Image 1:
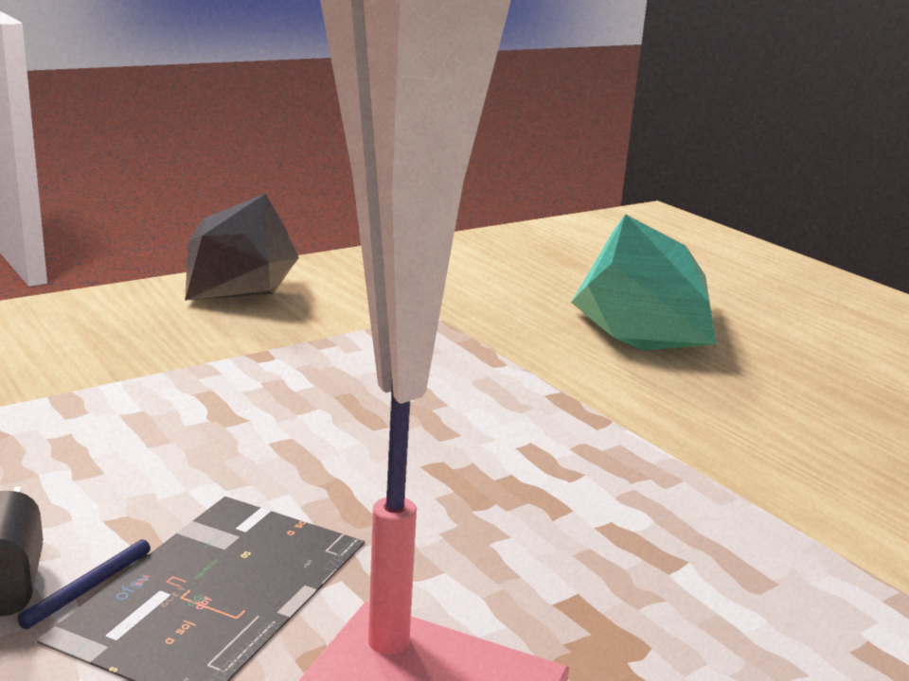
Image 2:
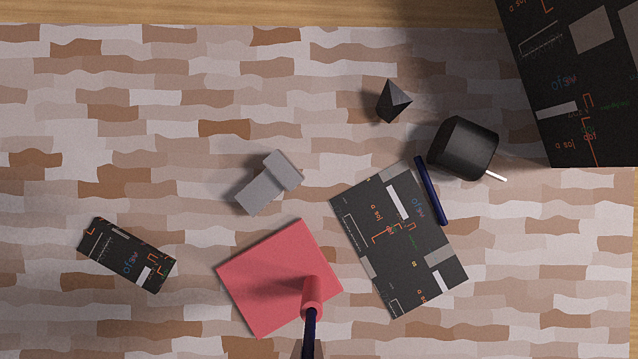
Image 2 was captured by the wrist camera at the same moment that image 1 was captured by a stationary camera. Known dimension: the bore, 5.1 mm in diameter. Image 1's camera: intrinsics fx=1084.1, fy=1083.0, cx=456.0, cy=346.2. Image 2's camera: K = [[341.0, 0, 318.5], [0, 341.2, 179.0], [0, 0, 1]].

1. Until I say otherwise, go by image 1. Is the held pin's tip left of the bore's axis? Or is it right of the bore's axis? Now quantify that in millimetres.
right, 0.1 mm
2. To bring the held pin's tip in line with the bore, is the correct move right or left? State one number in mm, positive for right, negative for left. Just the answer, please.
-0.1
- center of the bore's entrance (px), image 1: [394, 506]
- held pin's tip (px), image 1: [395, 506]
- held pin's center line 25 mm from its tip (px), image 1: [399, 420]
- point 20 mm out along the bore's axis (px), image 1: [398, 438]
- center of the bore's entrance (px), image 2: [311, 312]
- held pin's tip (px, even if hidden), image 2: [311, 312]
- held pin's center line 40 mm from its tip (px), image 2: [307, 357]
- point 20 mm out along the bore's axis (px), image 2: [310, 331]
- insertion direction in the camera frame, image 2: [0.00, -0.02, 1.00]
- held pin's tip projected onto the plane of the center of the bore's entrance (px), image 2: [311, 312]
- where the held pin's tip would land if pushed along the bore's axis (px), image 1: [395, 507]
